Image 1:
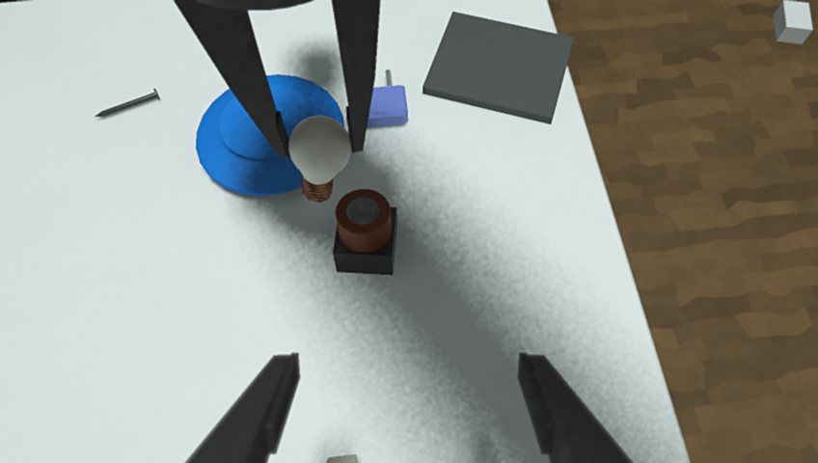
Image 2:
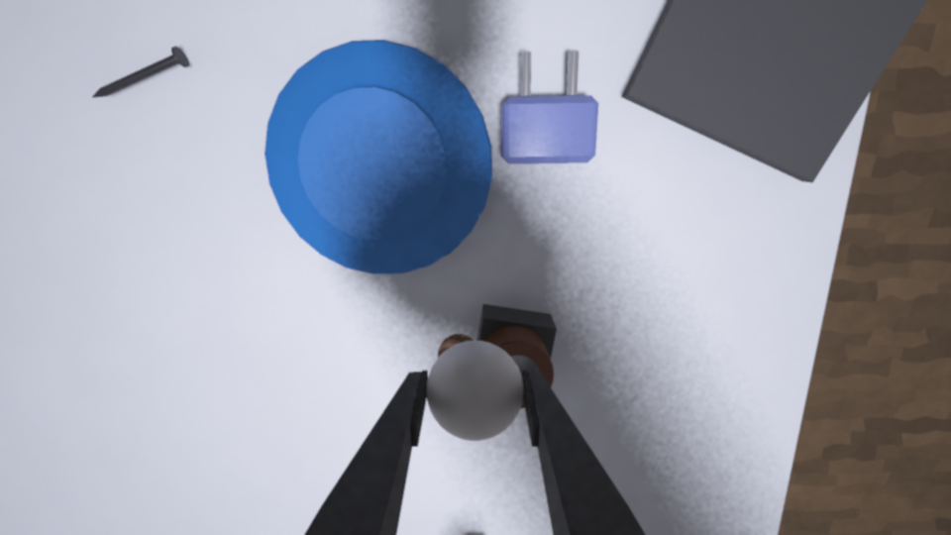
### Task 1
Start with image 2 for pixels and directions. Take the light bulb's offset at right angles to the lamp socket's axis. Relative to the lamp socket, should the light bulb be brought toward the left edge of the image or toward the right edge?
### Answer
It should be brought toward the right edge.

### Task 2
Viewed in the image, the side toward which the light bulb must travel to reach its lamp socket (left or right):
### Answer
Right

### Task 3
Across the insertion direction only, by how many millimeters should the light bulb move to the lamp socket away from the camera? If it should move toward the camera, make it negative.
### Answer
+13.8 mm

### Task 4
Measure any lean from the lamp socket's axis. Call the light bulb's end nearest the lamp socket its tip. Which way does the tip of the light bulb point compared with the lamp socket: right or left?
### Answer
Left
